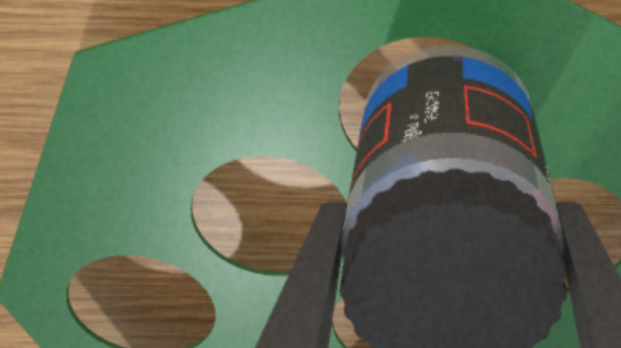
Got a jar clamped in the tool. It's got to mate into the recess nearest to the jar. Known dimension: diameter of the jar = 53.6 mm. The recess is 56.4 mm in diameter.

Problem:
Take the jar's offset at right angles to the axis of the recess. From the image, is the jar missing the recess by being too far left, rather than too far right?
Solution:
No
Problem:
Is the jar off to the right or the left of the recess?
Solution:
It's off to the right.
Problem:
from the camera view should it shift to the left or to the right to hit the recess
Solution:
to the left
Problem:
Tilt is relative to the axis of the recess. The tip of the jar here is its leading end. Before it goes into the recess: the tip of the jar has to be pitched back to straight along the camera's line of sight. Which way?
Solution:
Toward the lens
